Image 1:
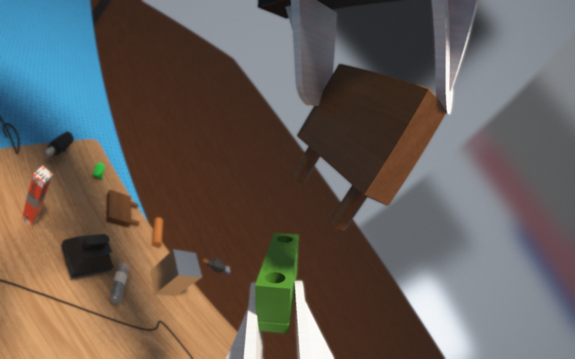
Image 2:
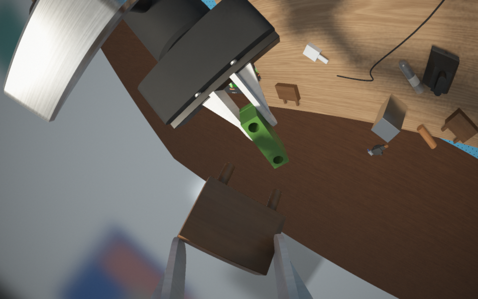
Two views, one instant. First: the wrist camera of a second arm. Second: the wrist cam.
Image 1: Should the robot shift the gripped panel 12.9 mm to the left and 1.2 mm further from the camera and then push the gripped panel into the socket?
No. Tilt the gripped panel's back end 28° to the left and 3° further from the camera, pivoting on its leading end. Twist it 31° clockwise, as seen from its back end. Then make that move, and guide it straight in.
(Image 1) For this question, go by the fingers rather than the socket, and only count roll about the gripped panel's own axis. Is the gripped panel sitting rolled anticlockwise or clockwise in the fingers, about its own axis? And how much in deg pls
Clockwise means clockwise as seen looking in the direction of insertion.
clockwise, 22°
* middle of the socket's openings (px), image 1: [280, 256]
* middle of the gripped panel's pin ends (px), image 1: [314, 200]
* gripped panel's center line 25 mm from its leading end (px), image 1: [348, 145]
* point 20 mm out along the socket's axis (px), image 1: [281, 212]
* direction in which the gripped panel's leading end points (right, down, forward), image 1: [-0.49, 0.83, 0.26]
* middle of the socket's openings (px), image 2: [266, 144]
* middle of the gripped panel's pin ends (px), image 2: [254, 178]
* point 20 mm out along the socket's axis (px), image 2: [271, 163]
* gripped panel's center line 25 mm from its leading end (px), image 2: [239, 213]
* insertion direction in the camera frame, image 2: [-0.04, -0.60, 0.80]
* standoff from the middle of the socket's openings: 26.2 mm
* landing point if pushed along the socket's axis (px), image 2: [250, 152]
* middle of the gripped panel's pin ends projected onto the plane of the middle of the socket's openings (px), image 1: [310, 258]
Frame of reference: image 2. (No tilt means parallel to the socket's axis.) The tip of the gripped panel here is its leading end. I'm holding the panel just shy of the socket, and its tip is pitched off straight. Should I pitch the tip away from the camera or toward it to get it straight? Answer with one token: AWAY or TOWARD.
AWAY
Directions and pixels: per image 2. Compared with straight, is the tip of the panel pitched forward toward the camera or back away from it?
The tip is pitched forward toward the camera.
